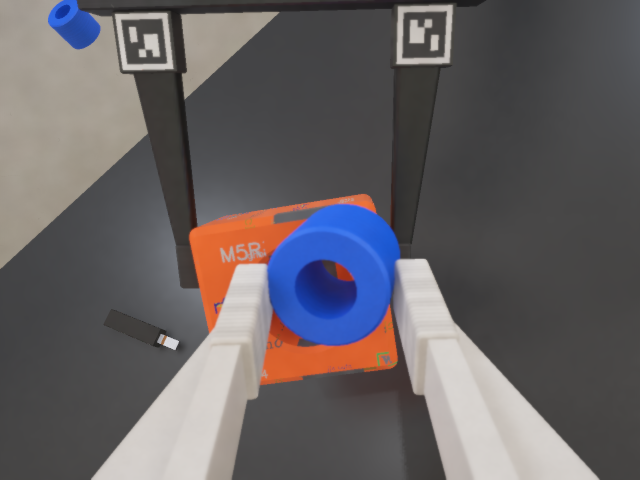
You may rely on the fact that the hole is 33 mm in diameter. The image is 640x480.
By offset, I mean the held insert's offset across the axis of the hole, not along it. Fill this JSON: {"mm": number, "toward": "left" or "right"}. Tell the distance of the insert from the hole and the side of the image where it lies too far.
{"mm": 13.5, "toward": "right"}
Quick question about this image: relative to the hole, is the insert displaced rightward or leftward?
It's displaced rightward.
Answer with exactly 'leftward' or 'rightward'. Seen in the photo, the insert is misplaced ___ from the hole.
rightward
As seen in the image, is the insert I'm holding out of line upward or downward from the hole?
upward
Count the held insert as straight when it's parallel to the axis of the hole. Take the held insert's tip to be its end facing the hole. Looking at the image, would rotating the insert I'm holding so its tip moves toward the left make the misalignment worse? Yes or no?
No
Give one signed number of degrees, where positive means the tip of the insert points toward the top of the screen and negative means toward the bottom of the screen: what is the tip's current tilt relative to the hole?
7
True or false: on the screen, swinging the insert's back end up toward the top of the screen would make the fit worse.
False
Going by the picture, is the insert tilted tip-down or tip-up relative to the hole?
tip-up
